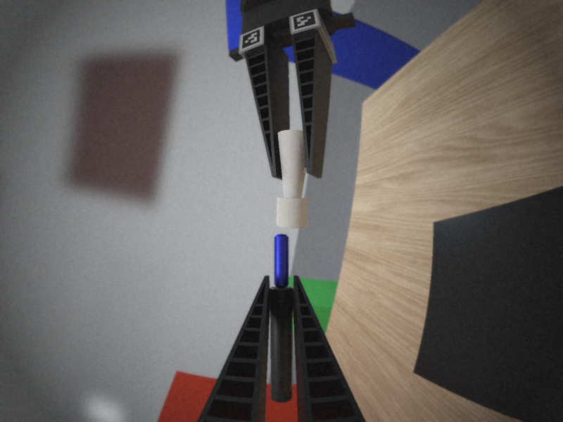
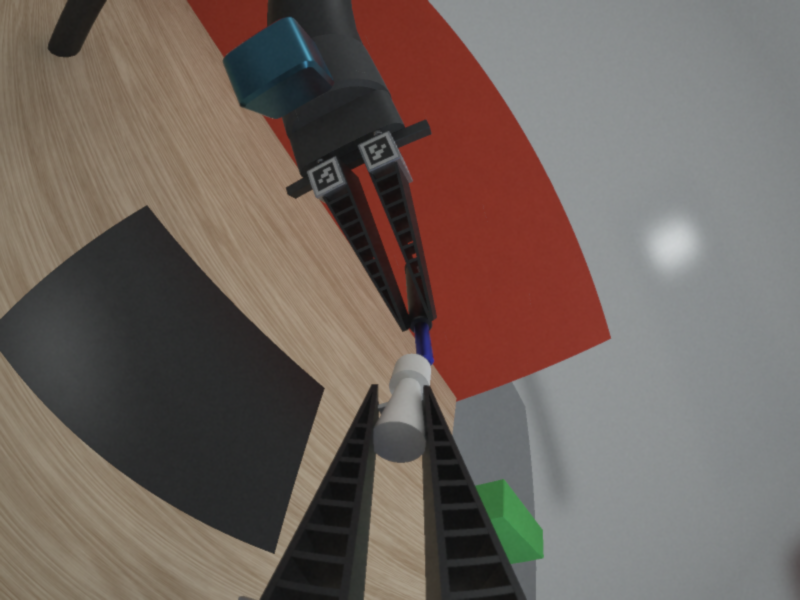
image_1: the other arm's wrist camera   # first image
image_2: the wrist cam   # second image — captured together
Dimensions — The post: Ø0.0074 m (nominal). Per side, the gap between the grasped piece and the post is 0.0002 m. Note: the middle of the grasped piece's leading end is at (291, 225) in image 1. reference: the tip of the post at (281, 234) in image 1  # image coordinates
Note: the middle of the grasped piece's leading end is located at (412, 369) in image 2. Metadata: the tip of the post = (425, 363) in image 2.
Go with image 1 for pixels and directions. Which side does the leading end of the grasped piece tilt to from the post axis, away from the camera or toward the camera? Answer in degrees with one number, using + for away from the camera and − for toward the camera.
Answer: 18

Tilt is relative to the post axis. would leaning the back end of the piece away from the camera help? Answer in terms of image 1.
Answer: yes

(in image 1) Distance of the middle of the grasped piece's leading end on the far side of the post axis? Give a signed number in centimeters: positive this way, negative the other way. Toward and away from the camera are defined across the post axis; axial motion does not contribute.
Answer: -0.25
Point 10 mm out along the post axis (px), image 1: (281, 215)
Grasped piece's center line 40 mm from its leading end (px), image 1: (294, 146)
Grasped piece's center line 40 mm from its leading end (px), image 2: (400, 429)
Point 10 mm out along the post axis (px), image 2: (427, 380)
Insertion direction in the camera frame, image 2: [-0.02, -0.53, 0.85]
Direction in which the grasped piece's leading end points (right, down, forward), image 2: [0.13, -0.28, 0.95]
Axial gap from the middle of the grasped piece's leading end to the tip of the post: 0.41 cm
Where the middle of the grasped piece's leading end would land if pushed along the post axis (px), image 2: (412, 363)
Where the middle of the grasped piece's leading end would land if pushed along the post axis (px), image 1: (291, 233)

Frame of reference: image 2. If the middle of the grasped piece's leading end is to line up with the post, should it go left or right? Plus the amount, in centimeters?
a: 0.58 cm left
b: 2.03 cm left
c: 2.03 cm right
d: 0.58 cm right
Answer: d

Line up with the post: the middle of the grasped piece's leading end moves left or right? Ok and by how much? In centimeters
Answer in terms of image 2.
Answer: Right, 0.58 cm
